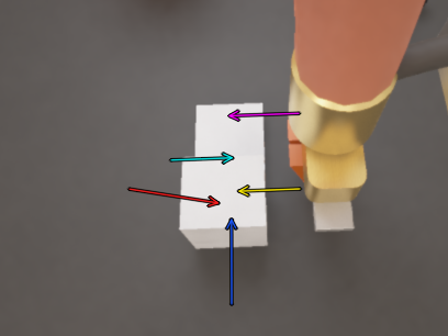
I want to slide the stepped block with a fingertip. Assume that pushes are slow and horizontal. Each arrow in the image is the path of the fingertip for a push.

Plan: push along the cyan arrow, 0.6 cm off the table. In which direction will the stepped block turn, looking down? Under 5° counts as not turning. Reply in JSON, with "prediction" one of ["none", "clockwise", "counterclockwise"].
{"prediction": "clockwise"}
